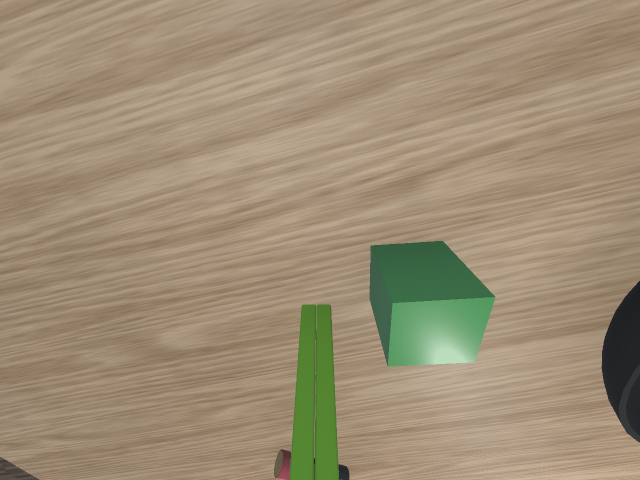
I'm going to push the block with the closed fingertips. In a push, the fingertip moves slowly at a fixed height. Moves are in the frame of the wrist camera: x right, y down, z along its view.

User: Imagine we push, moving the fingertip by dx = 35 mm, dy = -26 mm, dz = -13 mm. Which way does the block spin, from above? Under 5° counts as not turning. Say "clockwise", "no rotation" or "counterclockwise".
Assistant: clockwise
